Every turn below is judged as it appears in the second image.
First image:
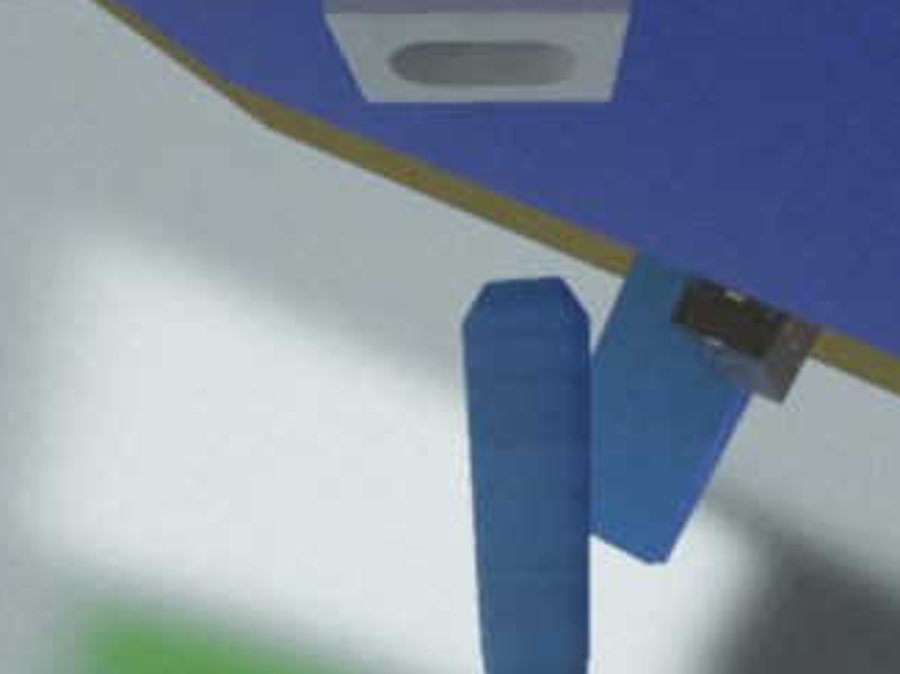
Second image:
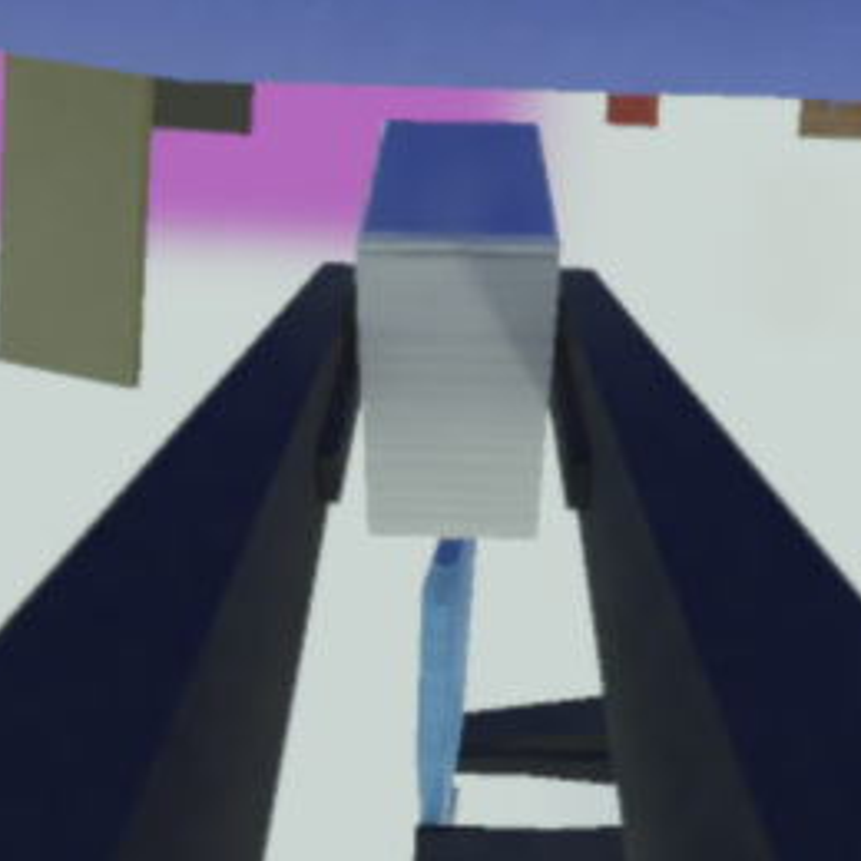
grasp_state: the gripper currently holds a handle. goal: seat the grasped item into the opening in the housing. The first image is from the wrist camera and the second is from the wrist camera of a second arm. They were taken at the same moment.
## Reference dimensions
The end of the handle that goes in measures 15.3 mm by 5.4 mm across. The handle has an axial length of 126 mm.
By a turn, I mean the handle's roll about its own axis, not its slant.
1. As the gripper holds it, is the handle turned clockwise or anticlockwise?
clockwise
